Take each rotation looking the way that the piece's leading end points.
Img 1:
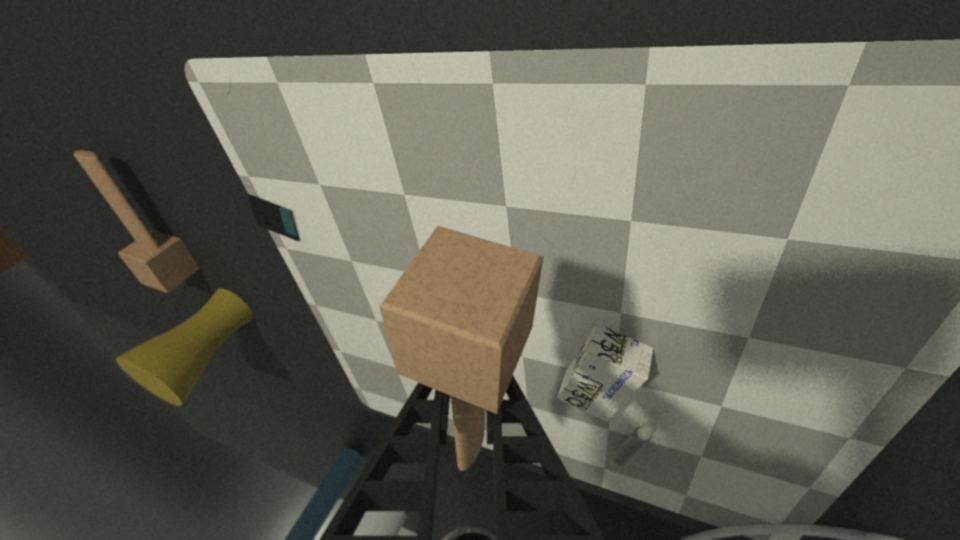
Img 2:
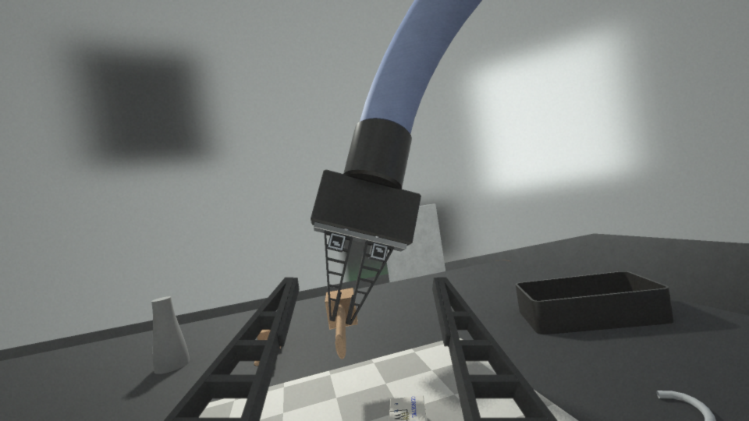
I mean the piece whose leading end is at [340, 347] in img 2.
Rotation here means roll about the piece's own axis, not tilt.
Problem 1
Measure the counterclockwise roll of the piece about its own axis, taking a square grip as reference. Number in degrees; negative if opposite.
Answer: -23
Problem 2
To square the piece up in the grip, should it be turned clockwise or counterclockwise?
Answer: Counterclockwise
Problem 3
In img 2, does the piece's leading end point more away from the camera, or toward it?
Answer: Toward
